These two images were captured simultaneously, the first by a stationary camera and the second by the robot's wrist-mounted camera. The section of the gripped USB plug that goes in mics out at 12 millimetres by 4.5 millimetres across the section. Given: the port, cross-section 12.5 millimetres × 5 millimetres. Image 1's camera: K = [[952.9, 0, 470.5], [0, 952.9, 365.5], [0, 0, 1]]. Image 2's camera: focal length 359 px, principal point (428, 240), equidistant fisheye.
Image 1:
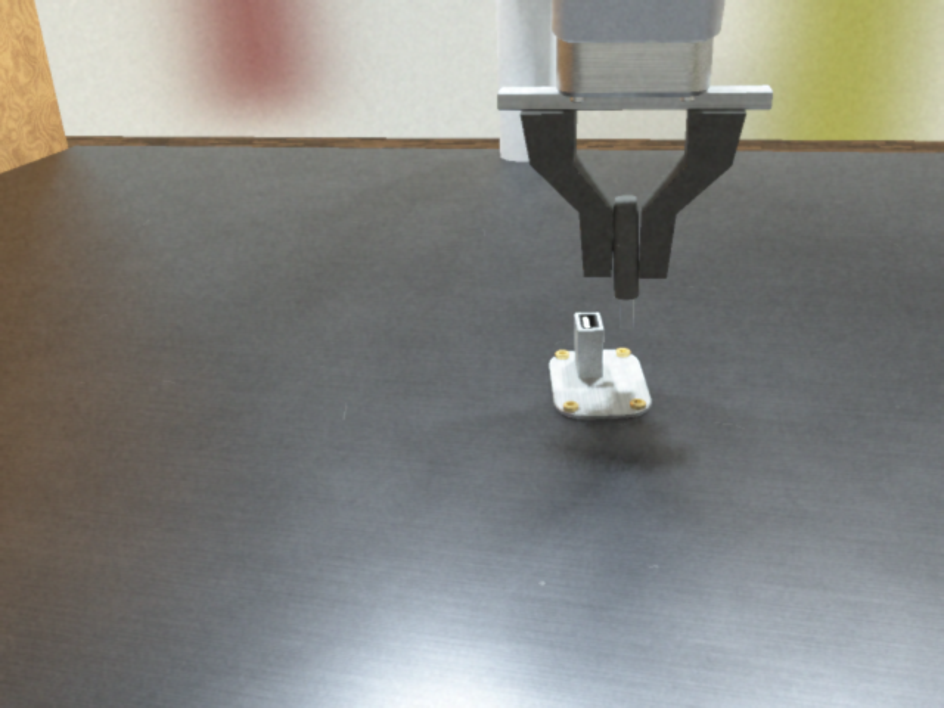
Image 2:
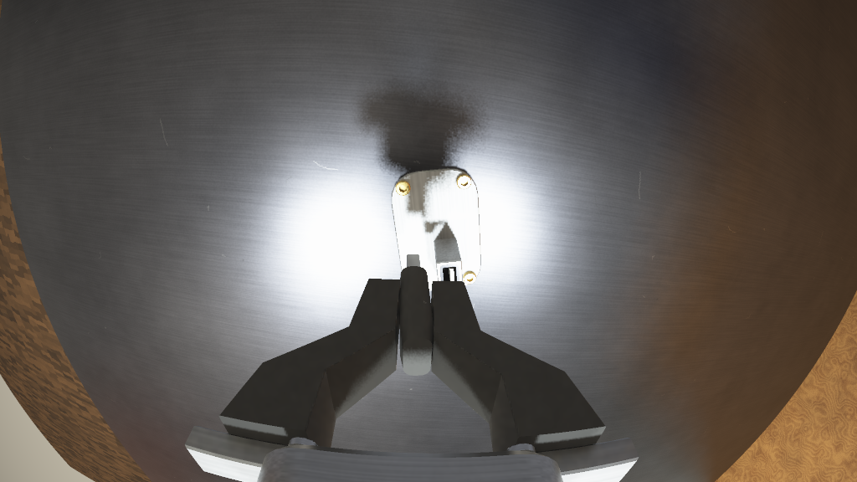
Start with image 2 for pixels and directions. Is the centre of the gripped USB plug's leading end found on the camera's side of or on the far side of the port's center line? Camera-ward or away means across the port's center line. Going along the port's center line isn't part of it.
Camera's side
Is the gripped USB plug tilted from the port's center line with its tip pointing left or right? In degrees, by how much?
Left, 2°
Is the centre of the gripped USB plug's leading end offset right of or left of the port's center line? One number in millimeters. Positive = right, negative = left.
-13.4
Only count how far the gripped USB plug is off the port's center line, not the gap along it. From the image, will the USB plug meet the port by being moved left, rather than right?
No
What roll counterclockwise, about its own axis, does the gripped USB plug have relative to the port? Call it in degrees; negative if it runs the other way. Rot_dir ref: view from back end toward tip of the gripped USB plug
-8
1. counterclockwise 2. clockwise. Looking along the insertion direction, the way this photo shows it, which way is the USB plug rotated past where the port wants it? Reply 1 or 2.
2
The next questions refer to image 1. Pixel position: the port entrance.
(588, 320)
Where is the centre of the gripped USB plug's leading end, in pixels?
(627, 322)
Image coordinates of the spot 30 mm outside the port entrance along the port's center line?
(589, 244)
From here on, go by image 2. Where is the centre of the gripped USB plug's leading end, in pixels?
(412, 269)
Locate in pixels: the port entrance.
(450, 281)
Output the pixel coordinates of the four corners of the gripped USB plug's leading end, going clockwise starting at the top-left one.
(406, 254), (419, 254), (418, 283), (406, 283)
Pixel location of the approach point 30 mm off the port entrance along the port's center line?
(458, 332)
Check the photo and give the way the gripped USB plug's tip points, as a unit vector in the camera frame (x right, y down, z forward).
[-0.06, -0.42, 0.90]
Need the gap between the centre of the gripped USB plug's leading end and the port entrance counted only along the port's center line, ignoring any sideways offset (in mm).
2.1 mm
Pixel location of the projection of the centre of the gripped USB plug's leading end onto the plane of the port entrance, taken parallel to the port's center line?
(412, 266)
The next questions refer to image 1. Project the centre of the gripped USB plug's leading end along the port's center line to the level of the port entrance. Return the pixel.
(627, 328)
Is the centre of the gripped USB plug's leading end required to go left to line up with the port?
Yes
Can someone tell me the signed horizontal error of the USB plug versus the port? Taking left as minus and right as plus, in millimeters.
+14.0 mm
